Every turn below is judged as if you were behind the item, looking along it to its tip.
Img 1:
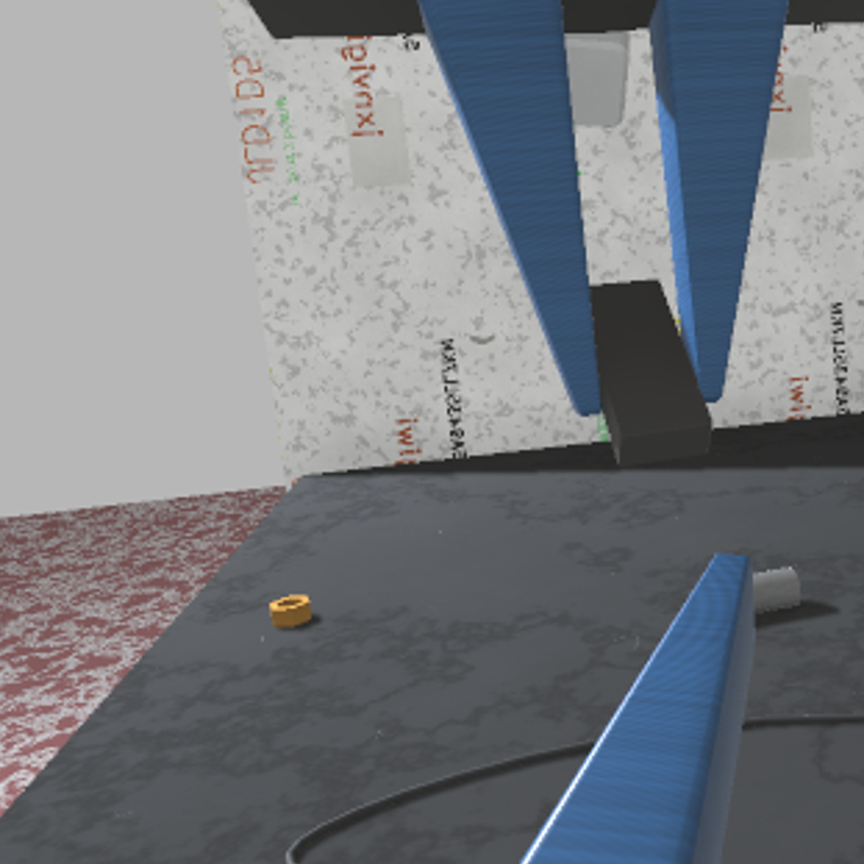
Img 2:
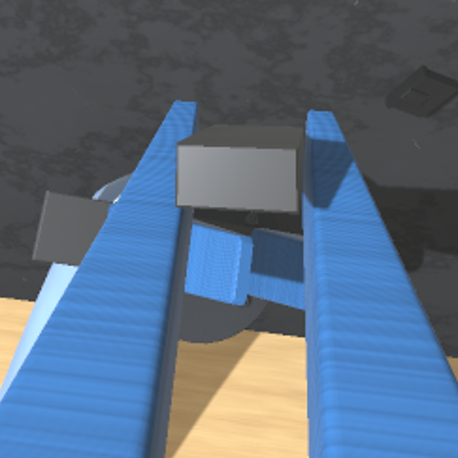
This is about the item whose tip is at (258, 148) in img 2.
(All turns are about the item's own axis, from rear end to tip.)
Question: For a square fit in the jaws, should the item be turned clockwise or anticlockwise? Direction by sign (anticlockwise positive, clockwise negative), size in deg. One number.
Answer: -3
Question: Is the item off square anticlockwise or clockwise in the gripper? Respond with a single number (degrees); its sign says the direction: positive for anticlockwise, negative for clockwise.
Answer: +3
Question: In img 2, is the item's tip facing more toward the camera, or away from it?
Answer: Away
